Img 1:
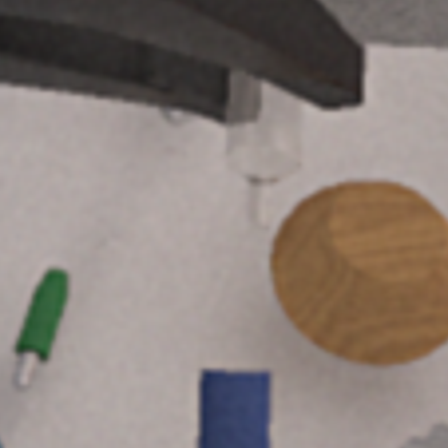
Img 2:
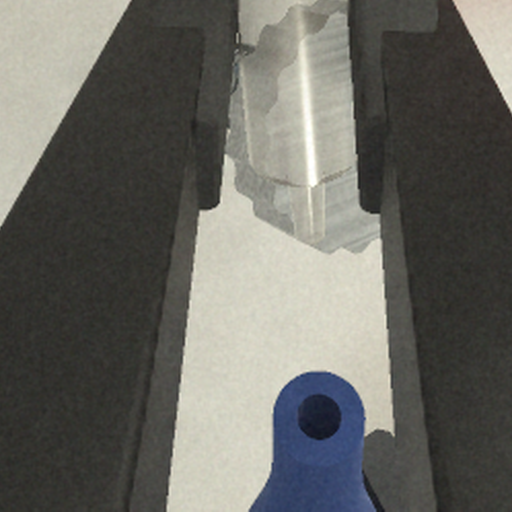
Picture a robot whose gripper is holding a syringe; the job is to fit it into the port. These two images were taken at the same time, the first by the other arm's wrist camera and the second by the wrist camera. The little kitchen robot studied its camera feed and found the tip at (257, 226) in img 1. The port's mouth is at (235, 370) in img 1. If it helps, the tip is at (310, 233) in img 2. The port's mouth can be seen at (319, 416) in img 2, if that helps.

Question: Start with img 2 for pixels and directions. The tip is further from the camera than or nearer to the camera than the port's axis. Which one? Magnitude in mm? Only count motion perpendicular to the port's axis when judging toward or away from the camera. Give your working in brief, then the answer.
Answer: Img 2: tip at (310, 233), port at (319, 416)
Img 1: tip at (257, 226), port at (235, 370)
Let g be the gap along the axis, d the offset away from img 2's camera, and s the offset to the right in img 2
s ≈ -1.9 mm
In img 2 it looks 17.3 mm out along the axis: 0.51 g + 0.86 d + 0.01 s = 17.3
In img 1 it looks 22.9 mm out along the axis: 1.0 g + 0.01 d - 0.01 s = 22.9
Solving: g = 22.8 mm, d = 6.6 mm
Answer: further, 6.6 mm

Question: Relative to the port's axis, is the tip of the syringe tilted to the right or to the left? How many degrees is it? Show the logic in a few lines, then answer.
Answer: Tip at (310, 233)
20 mm back along its center line: (298, 79)
If it were straight, that would be at (314, 102)
The difference has a component of 18.0 px to the left
At about 9.33 px/mm, that's 18.0 / 9.33 = 1.9 mm
Its tail end leans asin(1.9 / 20) = 5° that way, so its tip points to the right
Answer: right, 5°

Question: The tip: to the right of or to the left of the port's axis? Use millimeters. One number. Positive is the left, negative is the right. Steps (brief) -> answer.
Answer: Tip at (310, 233), port at (319, 416)
Gap along the axis ≈ 22.8 mm
Pushed straight in, it lands at (305, 360)
Its miss has a component of 15.4 px to the left
Scale that way ≈ 8.26 px/mm
Offset = 15.4 / 8.26 = 1.9 mm
Answer: 1.9

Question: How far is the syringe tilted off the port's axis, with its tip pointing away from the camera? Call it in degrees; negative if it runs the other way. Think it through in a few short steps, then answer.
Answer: If it were straight, the syringe would be seen about 39° from end-on
It's seen about 50° from end-on
Its tail end leans 50 - 39 = 11° further from the camera, so its tip points nearer to the camera
Answer: -11
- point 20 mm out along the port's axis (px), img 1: (239, 238)
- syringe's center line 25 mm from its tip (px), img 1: (267, 88)
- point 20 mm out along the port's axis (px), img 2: (324, 304)
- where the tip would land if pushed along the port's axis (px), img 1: (253, 370)
